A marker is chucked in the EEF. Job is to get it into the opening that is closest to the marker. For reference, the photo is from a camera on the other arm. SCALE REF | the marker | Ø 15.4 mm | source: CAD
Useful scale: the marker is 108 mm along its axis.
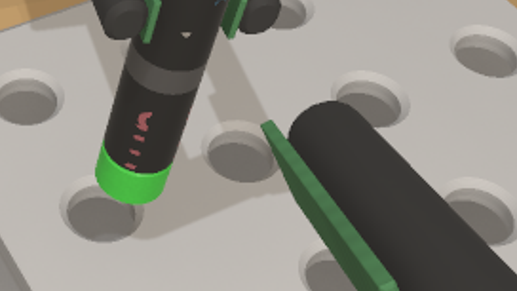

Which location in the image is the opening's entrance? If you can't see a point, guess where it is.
(101, 207)
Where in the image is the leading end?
(128, 179)
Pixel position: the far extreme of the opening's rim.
(104, 180)
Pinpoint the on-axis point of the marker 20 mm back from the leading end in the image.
(148, 116)
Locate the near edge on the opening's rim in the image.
(98, 235)
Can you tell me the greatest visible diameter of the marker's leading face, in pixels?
62
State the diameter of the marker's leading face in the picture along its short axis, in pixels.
45
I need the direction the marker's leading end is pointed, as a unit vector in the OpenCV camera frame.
[-0.12, 0.73, 0.67]
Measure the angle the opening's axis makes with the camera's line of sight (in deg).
37
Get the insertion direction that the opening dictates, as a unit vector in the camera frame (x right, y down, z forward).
[0.01, 0.71, 0.71]
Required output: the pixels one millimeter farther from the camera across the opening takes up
3.5
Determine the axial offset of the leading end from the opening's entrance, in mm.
14.6
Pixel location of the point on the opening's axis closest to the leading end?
(105, 167)
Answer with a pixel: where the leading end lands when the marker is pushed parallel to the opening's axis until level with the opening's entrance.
(124, 219)
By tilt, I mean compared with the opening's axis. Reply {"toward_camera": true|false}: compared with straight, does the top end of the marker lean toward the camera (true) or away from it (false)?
{"toward_camera": false}
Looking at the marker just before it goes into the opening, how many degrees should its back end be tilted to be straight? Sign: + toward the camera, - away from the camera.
+4°
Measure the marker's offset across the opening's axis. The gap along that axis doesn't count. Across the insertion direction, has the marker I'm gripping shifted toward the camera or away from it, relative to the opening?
It has shifted toward the camera.
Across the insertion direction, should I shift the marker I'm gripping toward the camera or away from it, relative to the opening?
I should shift it away from the camera.
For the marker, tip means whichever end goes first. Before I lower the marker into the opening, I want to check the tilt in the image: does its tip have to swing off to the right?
Yes
